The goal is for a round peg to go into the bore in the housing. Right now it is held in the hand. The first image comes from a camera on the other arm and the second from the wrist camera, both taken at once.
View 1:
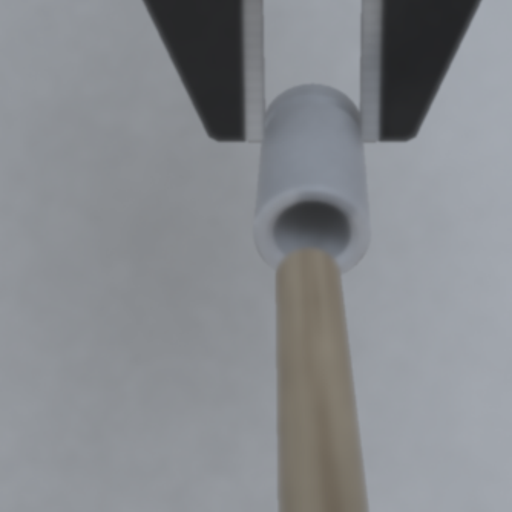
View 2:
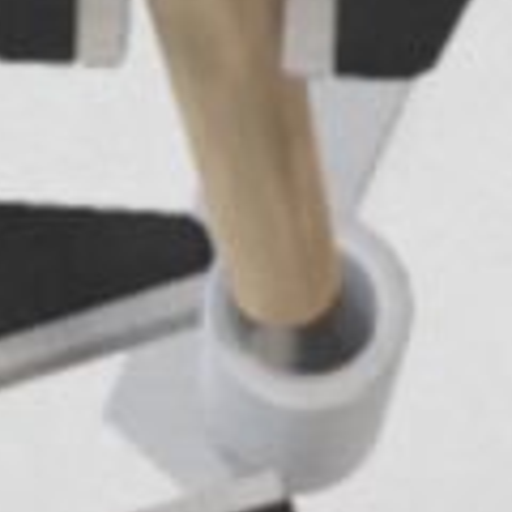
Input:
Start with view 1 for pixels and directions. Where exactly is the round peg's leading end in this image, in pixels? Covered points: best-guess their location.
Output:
[308, 276]

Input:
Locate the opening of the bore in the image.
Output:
[312, 237]

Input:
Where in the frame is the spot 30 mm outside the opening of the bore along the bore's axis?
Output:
[311, 470]

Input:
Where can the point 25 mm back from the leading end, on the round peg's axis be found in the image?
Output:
[320, 466]

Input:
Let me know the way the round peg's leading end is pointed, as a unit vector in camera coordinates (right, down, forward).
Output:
[-0.04, -0.39, 0.92]

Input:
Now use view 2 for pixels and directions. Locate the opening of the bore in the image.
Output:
[309, 304]

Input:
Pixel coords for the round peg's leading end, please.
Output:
[284, 274]

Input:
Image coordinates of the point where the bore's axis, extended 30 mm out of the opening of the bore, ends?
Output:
[340, 125]

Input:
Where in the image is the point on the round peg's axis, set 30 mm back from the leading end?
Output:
[236, 71]

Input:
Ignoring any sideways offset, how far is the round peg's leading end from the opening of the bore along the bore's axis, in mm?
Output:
8.8 mm

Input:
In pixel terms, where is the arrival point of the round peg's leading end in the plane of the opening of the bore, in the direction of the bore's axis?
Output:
[278, 319]

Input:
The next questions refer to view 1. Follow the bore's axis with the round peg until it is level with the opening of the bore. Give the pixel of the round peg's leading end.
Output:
[308, 221]

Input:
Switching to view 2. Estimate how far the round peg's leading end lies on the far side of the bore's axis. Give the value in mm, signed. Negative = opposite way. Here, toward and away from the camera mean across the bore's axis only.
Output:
-1.2

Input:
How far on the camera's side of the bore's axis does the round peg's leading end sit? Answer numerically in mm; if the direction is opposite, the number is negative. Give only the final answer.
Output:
+1.2

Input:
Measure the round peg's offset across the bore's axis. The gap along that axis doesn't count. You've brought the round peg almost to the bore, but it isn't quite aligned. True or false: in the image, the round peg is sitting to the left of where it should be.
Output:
True

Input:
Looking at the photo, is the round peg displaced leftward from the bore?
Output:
Yes

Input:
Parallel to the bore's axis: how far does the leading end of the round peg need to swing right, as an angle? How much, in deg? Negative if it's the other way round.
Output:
-7

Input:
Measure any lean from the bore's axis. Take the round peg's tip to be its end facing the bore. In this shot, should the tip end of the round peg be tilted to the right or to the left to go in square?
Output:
It should be tilted to the left.
